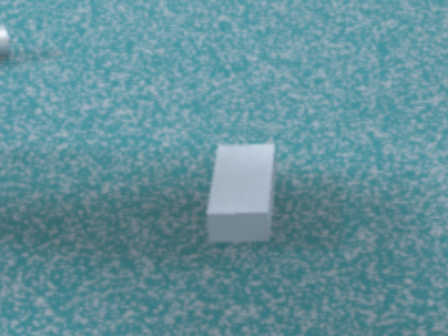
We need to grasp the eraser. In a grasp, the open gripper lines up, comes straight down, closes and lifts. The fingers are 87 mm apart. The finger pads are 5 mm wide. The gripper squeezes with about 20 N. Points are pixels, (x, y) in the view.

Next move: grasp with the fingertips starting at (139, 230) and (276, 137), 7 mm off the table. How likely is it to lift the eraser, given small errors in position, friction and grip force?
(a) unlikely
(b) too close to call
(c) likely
a
